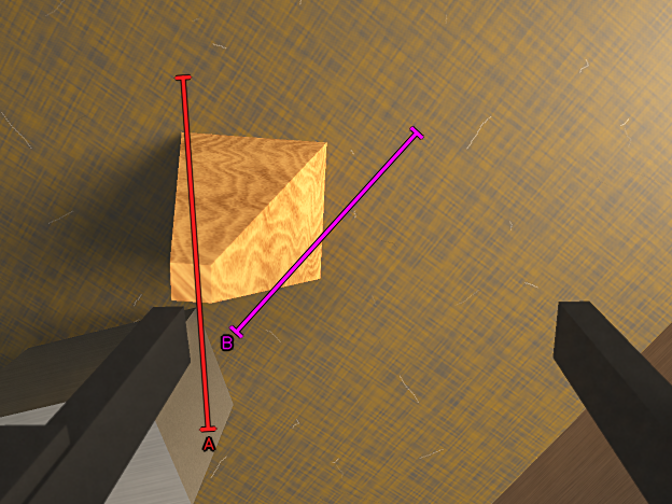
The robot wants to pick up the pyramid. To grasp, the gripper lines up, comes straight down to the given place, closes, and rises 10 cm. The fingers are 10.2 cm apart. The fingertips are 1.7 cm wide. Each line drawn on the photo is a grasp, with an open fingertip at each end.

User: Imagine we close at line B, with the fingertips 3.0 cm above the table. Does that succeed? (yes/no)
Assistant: no
